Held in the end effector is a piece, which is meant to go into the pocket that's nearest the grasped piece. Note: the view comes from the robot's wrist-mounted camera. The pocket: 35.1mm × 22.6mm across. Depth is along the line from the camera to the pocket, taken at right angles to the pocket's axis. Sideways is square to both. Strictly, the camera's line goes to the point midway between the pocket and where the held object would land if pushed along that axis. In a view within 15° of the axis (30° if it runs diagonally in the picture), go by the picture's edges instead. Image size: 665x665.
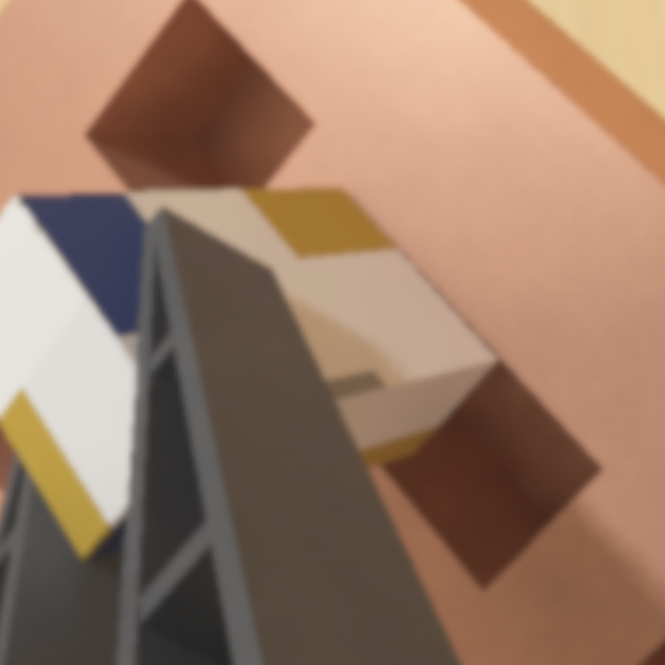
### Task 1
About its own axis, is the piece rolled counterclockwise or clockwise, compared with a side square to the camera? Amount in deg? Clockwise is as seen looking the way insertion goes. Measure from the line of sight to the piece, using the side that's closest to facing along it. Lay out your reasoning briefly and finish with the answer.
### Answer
Across its leading end, its midline runs from x=307, y=233 to x=456, y=406
Square to the camera, that would run from x=355, y=202 to x=402, y=434
So it's rolled about 34° counterclockwise
Answer: Counterclockwise, 34°

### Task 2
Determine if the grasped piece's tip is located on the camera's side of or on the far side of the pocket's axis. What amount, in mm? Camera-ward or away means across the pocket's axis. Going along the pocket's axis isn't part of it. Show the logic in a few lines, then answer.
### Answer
Leading end at x=378, y=315, pocket at x=440, y=414
Gap along the axis ≈ 1.0 mm
Pushed straight in, it lands at x=381, y=315
Its miss has a component of 29.0 px away from the camera
Scale that way ≈ 6.93 px/mm
Offset = 29.0 / 6.93 = 4.2 mm
Answer: Far side, 4.2 mm

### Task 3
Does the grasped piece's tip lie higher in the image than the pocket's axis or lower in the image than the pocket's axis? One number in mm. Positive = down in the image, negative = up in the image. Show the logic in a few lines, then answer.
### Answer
Leading end at x=378, y=315, pocket at x=440, y=414
Gap along the axis ≈ 1.0 mm
Pushed straight in, it lands at x=381, y=315
Its miss has a component of 111.3 px up in the image
Scale that way ≈ 8.18 px/mm
Offset = 111.3 / 8.18 = 13.6 mm
Answer: -13.6

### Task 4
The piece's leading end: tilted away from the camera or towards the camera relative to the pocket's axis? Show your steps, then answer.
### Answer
Leading end at x=378, y=315
50 mm back along its center line: x=127, y=357
If it were straight, that would be at x=146, y=357
The difference has a component of 19.3 px away from the camera
At about 7.77 px/mm, that's 19.3 / 7.77 = 2.5 mm
Its back end leans asin(2.5 / 50) = 3° that way, so its leading end points towards the camera
Answer: Towards

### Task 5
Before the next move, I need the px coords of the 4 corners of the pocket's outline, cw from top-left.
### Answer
x=401, y=249, x=604, y=469, x=483, y=591, x=300, y=368

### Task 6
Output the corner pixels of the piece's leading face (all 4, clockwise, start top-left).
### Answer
x=343, y=187, x=498, y=359, x=414, y=452, x=271, y=277

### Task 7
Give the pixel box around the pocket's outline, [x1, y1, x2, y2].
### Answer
[300, 249, 604, 591]

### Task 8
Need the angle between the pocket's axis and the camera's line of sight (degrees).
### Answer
27°
